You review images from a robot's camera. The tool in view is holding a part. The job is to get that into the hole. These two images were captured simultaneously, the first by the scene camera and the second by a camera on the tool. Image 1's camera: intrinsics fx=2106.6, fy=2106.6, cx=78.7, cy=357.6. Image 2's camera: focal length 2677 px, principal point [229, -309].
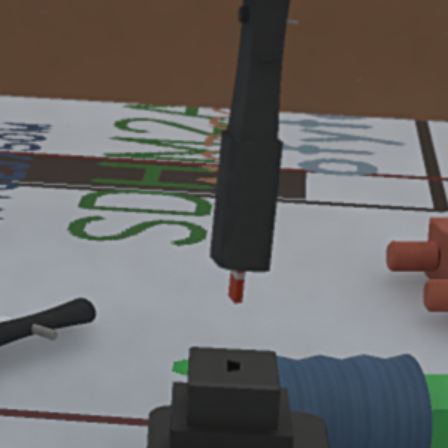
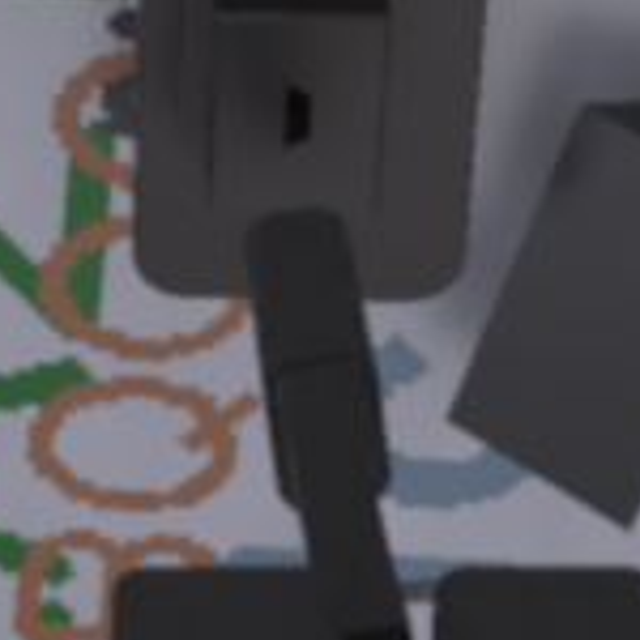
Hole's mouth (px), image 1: [233, 365]
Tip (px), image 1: [235, 300]
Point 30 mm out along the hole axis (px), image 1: [248, 143]
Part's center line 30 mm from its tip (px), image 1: [259, 68]
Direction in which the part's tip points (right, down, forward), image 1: [-0.08, 0.96, 0.25]
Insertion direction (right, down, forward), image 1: [-0.04, 0.95, 0.31]
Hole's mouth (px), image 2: [298, 117]
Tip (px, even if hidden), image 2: [295, 242]
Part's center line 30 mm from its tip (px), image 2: [343, 526]
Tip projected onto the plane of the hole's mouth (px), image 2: [289, 158]
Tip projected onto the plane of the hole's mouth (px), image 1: [230, 373]

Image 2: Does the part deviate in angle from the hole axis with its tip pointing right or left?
Left

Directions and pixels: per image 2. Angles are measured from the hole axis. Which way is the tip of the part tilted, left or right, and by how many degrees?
Left, 3 degrees

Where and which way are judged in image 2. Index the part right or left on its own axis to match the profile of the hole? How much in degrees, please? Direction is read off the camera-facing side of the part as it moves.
Right, 10°

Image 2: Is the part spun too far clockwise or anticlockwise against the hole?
anticlockwise

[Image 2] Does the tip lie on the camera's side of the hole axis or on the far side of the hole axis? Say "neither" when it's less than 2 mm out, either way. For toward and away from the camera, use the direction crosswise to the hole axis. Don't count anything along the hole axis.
Far side

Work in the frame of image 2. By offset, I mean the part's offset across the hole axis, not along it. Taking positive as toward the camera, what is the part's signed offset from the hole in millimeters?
-3.2 mm

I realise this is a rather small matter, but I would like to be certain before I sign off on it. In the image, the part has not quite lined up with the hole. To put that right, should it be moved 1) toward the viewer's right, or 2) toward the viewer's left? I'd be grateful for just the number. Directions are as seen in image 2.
1

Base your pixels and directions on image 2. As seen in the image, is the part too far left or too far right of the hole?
Too far left

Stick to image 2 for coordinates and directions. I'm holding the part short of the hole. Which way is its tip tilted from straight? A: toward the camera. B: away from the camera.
B

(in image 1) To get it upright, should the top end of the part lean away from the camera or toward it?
toward
